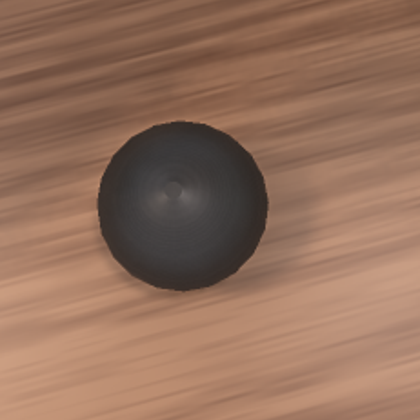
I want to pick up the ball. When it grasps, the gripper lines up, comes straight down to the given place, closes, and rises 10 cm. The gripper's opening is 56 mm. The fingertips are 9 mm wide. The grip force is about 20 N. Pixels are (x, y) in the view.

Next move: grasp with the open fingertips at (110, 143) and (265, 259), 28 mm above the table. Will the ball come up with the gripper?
Yes.
